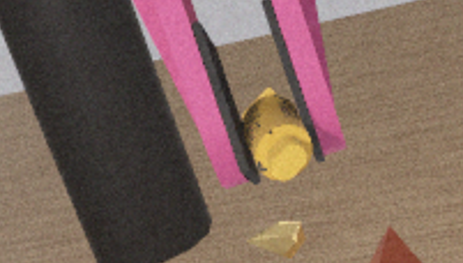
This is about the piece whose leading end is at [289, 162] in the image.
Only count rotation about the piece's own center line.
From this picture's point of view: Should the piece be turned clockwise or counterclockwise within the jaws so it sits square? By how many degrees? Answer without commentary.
clockwise, 27°
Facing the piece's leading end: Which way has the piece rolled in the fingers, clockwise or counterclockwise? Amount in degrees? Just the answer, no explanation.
counterclockwise, 27°
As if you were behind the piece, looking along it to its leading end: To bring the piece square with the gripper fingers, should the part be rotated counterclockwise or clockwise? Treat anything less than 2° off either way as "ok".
counterclockwise
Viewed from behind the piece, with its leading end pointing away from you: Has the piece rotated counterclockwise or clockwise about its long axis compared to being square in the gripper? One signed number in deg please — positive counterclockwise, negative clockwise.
-27
